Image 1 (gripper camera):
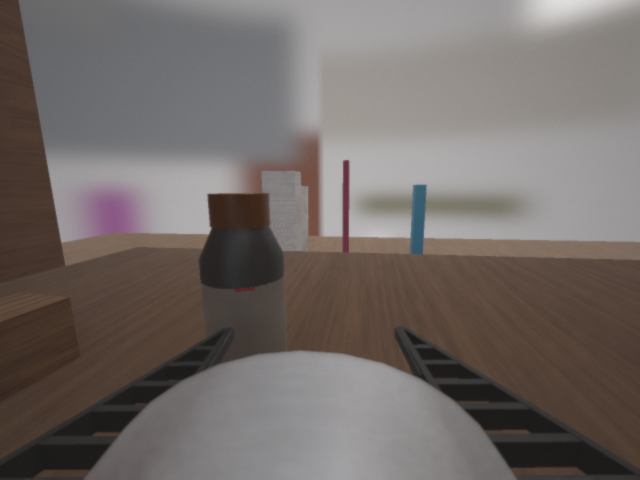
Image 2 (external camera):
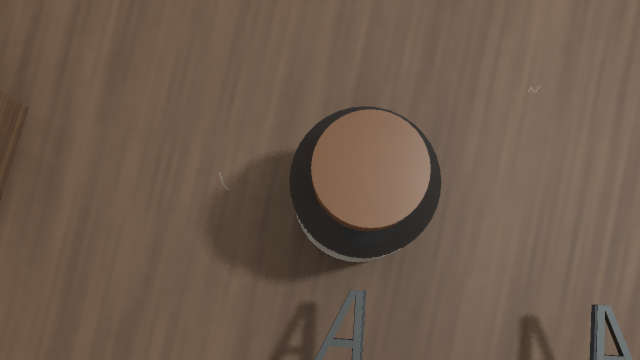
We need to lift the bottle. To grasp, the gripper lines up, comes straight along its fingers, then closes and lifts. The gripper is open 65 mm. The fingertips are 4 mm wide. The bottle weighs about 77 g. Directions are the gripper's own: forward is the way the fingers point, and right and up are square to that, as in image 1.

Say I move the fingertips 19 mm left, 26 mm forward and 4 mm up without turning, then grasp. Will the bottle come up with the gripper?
No.

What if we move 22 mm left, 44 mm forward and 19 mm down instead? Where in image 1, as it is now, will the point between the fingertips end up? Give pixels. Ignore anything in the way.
(277, 324)

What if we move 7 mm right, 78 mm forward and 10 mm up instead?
(327, 259)
